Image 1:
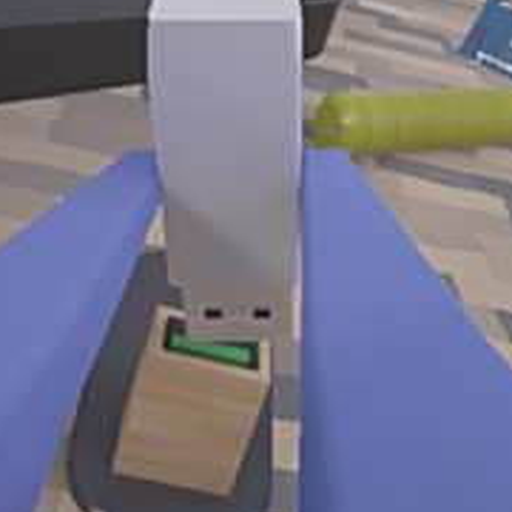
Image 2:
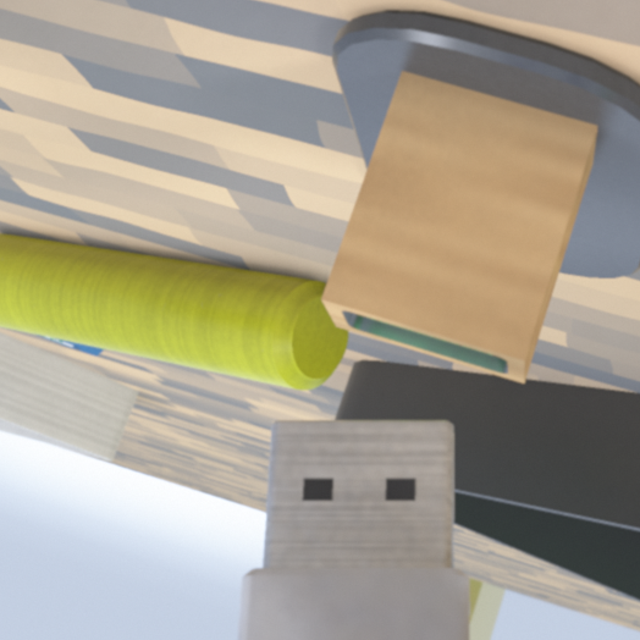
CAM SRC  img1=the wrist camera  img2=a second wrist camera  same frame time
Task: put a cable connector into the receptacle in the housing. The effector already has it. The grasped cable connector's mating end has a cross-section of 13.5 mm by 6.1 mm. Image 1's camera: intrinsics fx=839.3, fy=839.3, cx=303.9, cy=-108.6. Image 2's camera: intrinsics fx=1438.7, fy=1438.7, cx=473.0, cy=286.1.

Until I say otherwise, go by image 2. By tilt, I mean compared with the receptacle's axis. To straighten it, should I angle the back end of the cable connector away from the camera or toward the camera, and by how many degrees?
Away from the camera, 14 degrees
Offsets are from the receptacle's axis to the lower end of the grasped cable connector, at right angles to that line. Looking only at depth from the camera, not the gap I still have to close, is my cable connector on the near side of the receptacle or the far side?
It's on the near side.
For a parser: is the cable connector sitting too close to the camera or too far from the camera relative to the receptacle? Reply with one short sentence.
It is too close to the camera.
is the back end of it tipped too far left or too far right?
right
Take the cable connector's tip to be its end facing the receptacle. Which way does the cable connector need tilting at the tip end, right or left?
Right
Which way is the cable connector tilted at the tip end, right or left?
Left
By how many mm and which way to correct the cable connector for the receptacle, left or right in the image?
2 mm right
